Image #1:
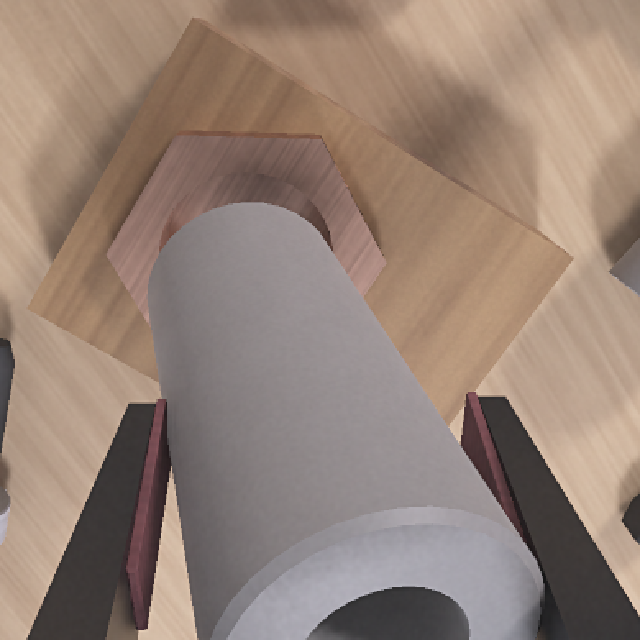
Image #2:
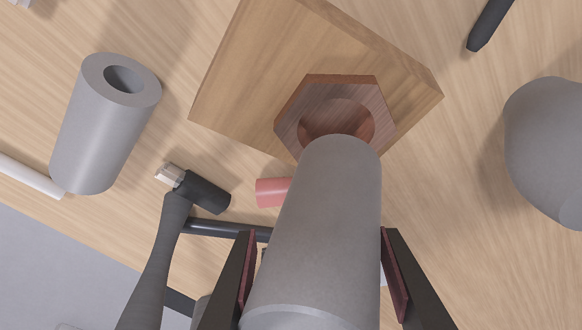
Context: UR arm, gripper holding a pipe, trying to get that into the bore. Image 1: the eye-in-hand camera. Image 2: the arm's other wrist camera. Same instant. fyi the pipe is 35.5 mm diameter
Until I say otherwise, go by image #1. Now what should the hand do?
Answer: Swing the pipe's back end 13 degrees left and 8 degrees to the near side, pivoting on its leading end. Move the pipe 0.9 mm to the far side. Then guide it straight in.
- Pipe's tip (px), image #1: [243, 291]
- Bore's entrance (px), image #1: [246, 258]
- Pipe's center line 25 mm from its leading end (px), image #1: [272, 365]
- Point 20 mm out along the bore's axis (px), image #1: [242, 288]
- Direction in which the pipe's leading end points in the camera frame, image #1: [-0.20, -0.40, 0.89]
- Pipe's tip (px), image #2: [339, 169]
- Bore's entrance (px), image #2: [335, 131]
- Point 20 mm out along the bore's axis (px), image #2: [339, 160]
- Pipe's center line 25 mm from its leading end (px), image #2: [332, 208]
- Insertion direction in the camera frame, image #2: [0.00, -0.70, 0.72]
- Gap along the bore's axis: 24.9 mm
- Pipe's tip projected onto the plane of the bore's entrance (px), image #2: [334, 132]
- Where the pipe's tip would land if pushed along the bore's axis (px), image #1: [248, 254]
